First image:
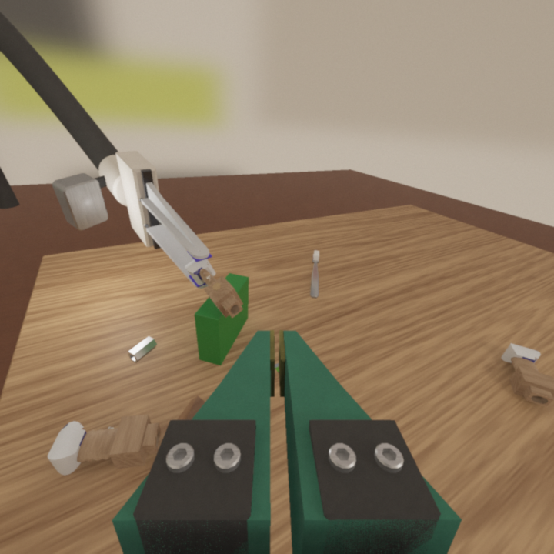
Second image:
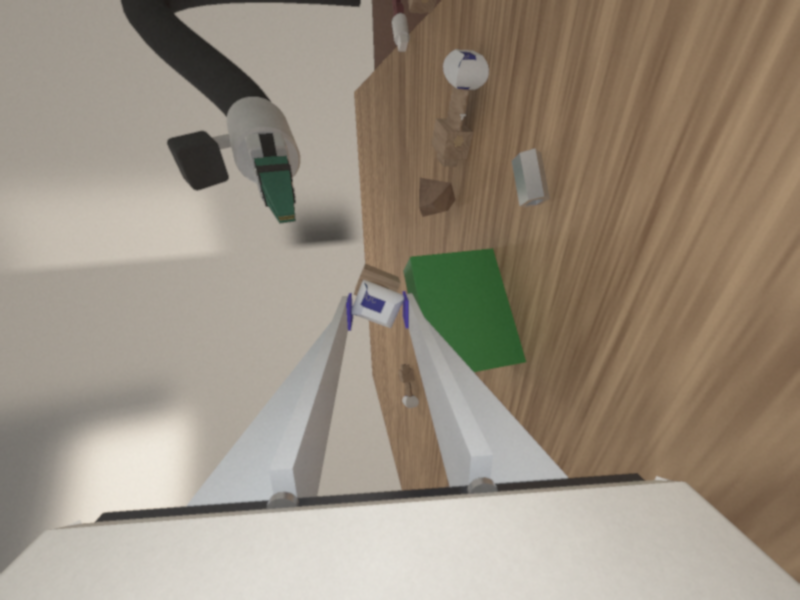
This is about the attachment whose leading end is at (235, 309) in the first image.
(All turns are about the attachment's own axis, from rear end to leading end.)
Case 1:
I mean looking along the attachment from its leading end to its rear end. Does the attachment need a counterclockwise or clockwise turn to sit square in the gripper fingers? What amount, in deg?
Clockwise, 24°

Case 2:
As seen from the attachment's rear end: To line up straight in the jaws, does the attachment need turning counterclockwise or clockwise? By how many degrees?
Counterclockwise, 24°

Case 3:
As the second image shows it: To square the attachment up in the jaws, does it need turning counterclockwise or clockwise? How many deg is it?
Counterclockwise, 24°

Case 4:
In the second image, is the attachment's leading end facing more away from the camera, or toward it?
Away
